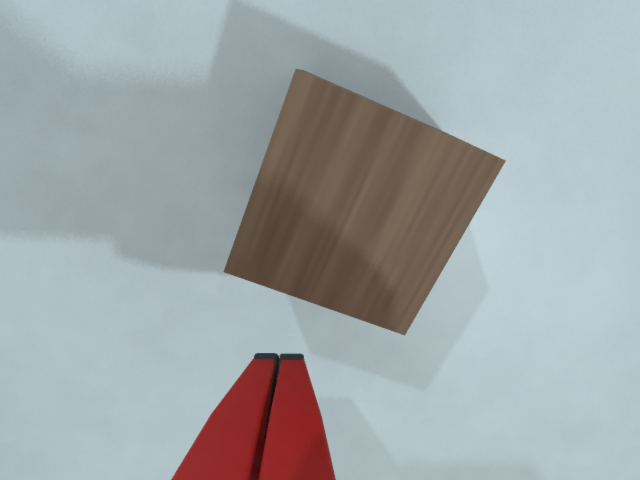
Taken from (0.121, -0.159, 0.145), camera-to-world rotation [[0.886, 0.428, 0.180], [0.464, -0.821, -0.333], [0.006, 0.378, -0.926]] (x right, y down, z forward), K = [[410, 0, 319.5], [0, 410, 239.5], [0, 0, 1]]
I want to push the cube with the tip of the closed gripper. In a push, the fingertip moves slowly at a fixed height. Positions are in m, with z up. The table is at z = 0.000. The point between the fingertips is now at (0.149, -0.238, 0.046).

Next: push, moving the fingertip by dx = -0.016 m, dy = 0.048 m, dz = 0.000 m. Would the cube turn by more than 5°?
Yes

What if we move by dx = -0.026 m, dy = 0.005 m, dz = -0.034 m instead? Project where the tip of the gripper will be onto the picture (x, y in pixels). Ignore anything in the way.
(229, 270)

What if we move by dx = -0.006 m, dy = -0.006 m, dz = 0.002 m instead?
(251, 382)
